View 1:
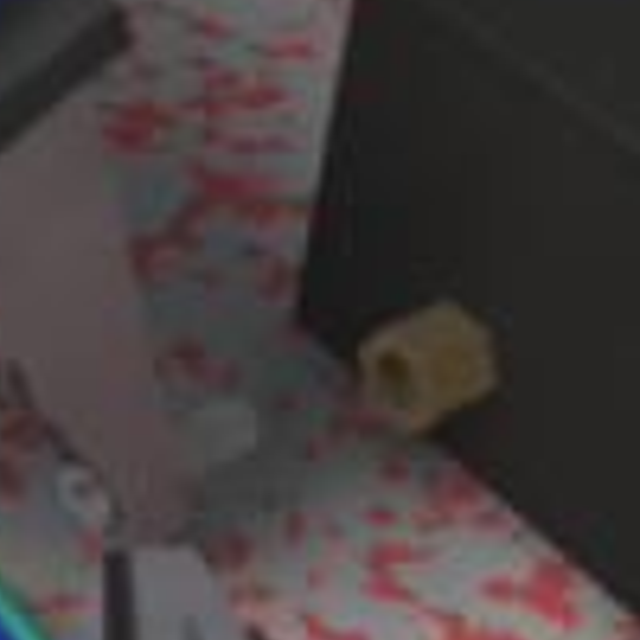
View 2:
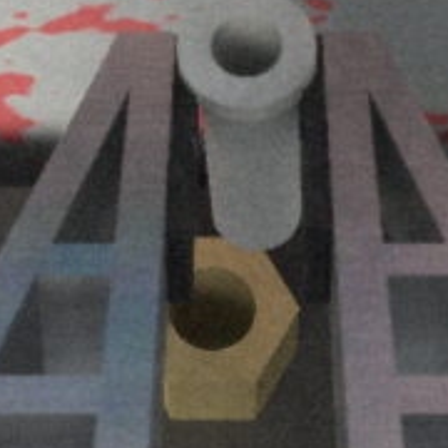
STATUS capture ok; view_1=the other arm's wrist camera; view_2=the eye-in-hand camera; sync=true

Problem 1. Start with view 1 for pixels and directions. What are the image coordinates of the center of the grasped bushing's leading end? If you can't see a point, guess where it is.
[242, 420]

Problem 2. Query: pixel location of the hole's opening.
[396, 381]

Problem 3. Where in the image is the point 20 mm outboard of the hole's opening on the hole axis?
[288, 426]

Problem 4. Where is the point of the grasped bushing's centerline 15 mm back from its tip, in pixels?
[156, 463]

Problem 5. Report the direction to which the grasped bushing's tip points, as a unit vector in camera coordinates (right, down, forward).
[0.81, -0.40, 0.43]

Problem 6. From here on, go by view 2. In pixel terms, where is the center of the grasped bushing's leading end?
[256, 210]

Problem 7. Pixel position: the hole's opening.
[212, 308]

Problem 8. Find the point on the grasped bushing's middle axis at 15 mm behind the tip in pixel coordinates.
[251, 125]

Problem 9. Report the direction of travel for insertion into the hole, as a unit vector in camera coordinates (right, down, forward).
[0.00, 0.47, 0.88]

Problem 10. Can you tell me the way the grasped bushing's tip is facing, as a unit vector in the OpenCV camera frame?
[0.03, 0.52, 0.85]

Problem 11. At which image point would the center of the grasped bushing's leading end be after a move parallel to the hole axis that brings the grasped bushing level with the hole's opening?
[255, 309]

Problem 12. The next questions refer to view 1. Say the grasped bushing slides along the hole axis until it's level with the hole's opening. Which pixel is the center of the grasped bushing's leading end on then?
[377, 364]

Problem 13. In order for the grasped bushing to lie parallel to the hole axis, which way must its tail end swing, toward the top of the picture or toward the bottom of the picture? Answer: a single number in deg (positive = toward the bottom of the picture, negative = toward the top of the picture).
-3

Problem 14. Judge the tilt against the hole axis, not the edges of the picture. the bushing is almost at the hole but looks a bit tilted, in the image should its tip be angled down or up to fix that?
its tip should be angled down.

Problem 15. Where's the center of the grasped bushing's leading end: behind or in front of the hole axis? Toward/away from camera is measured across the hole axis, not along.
behind

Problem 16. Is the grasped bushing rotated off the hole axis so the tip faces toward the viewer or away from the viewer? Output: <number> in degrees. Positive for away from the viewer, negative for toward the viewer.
-1

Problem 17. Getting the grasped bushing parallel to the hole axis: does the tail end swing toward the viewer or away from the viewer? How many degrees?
1 deg toward

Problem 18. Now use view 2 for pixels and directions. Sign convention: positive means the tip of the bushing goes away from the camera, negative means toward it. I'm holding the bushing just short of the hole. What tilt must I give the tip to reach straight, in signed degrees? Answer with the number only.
3
